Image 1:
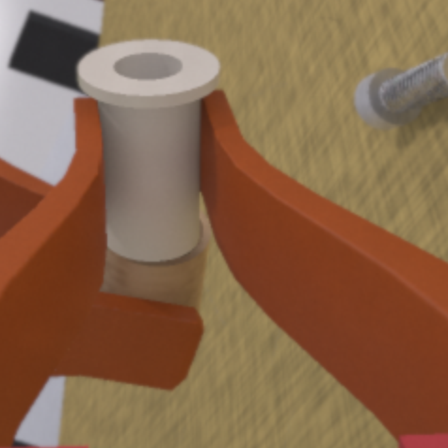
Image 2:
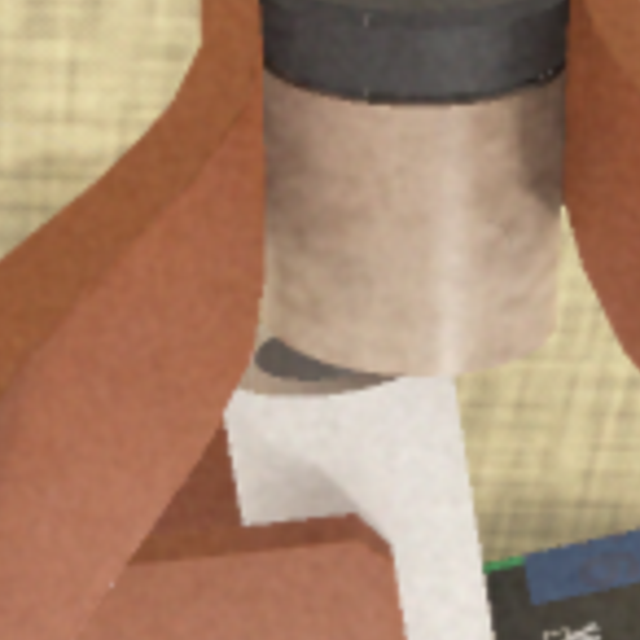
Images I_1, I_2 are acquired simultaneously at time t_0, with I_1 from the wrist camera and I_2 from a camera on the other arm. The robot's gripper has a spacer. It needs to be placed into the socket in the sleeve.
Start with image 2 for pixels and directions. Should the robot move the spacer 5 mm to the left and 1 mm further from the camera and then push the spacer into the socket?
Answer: No. That move goes the wrong way. Tilt the spacer's back end 9° to the left and 4° further from the camera, pivoting on its leading end. Move the spacer 5 mm to the right and 1 mm further from the camera. Then push it straight in.
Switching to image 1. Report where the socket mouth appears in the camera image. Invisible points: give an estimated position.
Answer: (151,225)
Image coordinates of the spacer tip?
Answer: (150,233)
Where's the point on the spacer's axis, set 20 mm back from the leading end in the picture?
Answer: (149,125)
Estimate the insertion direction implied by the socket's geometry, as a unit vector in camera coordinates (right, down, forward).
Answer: [0.01, 0.83, 0.55]
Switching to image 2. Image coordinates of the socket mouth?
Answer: (407,308)
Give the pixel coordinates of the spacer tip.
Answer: (330,348)
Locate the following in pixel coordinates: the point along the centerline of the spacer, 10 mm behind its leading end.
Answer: (352,483)
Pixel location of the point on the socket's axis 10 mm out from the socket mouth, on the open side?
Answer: (405,440)
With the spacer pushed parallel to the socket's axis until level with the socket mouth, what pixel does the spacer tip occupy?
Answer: (330,311)
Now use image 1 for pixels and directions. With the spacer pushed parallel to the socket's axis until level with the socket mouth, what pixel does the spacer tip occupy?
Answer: (149,246)
